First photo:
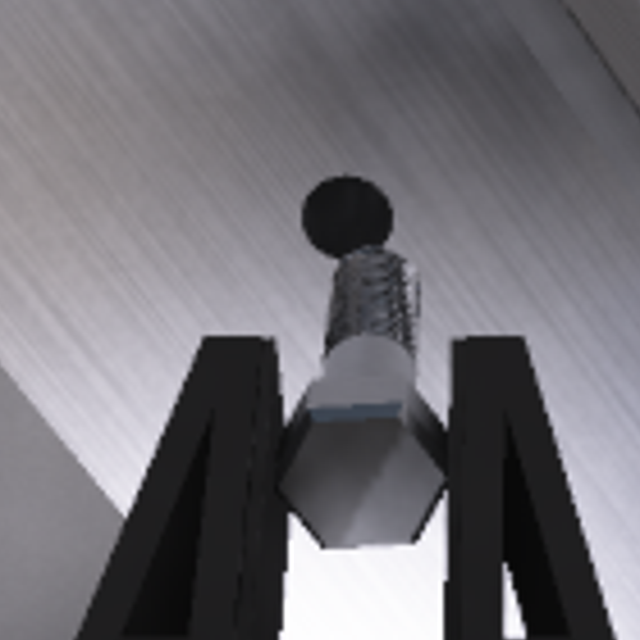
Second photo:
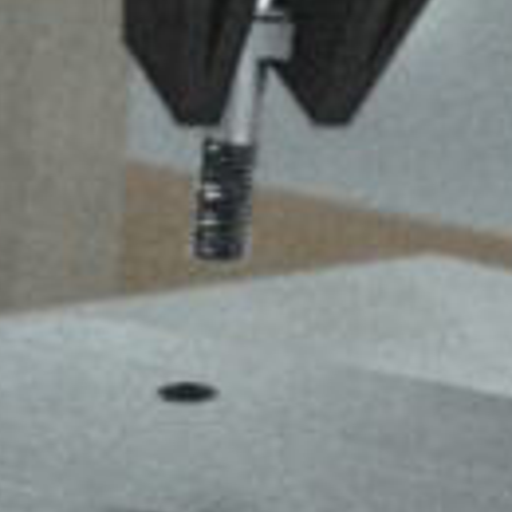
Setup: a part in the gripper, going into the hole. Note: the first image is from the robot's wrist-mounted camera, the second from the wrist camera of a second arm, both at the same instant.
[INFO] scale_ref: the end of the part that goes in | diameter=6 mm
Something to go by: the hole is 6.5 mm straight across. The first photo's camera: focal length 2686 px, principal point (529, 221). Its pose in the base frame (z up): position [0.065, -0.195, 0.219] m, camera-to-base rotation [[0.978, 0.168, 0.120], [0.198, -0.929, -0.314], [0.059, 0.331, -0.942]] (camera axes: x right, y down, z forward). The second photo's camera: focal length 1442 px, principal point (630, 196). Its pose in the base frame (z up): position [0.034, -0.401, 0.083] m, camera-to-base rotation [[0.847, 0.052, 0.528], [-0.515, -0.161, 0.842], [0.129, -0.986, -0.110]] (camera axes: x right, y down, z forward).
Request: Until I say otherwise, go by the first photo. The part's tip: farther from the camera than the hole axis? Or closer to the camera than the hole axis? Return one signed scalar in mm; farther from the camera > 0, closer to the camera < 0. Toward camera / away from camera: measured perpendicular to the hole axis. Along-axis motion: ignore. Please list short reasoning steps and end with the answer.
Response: The first photo: leading end at (375, 285), hole at (347, 218)
The second photo: leading end at (217, 258), hole at (187, 392)
Let g be the gap along the axis, d the offset away from the first photo's camera, and s the offset to the right in the first photo
s ≈ 2.6 mm
In the first photo it looks 4.0 mm out along the axis: 0.37 g + 0.93 d - 0.02 s = 4.0
In the second photo it looks 13.7 mm out along the axis: 0.94 g - 0.31 d + 0.1 s = 13.7
Solving: g = 13.9 mm, d = -1.2 mm
Final answer: -1.2
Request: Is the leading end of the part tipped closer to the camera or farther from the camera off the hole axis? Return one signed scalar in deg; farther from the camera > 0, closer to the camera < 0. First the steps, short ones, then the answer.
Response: Leading end at (375, 285)
20 mm back along its center line: (365, 433)
If it were straight, that would be at (357, 418)
The difference has a component of 13.4 px farther from the camera
At about 15.33 px/mm, that's 13.4 / 15.33 = 0.9 mm
Its back end leans asin(0.9 / 20) = 3° that way, so its leading end points closer to the camera
Final answer: -3
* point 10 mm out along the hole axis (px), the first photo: (337, 273)
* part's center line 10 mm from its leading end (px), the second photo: (227, 163)
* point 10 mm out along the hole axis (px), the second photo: (193, 298)
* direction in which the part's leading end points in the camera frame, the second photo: [-0.16, 0.97, 0.20]
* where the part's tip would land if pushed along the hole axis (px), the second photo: (209, 387)
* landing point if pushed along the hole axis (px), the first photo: (386, 209)
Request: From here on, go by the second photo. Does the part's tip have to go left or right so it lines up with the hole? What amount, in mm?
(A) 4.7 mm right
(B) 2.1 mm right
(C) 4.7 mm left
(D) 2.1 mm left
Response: D
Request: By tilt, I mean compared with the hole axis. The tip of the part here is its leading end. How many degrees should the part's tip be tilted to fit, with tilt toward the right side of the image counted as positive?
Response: 2°
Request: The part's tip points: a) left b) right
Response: a
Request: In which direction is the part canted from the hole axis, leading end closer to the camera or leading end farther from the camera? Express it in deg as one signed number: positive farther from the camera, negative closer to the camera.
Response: 2
